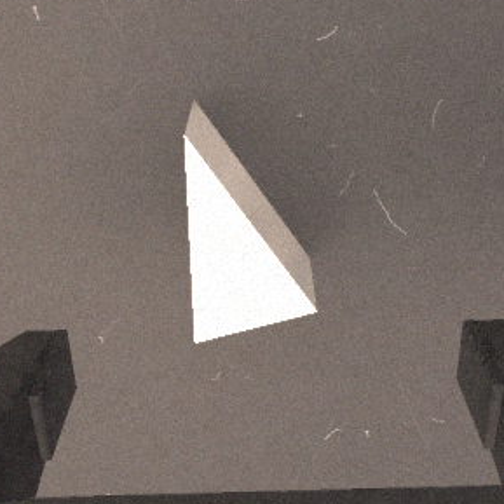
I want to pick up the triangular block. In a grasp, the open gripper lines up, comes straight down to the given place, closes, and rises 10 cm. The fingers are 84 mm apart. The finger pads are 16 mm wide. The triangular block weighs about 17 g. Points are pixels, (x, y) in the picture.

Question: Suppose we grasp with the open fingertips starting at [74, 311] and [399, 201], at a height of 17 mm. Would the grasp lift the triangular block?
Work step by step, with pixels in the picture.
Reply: Way in: clear.
The fingers overlap it by 8 mm from their tips.
Width at the pads: 25 mm
Once gripped, the pads press on it about 15° from head-on.
Weight: about 17 g
Center of mass: [235, 242], 2 mm horizontally from the middle of where it's gripped
The pads can hold that.
Answer: Yes
